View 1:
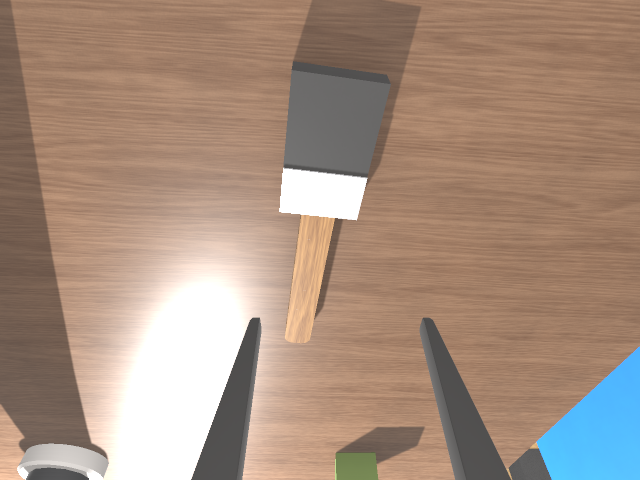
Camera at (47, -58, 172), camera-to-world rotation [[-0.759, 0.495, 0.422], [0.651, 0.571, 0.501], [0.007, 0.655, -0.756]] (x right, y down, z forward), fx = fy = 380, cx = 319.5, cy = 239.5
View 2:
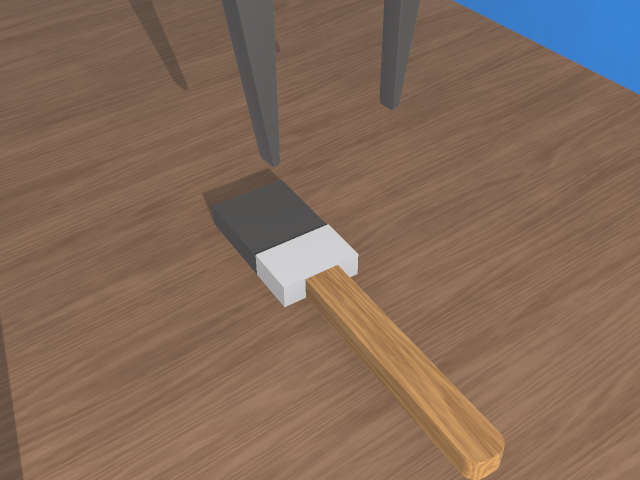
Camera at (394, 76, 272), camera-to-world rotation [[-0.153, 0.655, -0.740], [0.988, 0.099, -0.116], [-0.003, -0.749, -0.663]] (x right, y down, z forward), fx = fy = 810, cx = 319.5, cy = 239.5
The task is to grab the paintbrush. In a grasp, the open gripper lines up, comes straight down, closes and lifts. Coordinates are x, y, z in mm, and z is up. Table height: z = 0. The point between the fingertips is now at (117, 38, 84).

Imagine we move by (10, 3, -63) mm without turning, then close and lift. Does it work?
No.
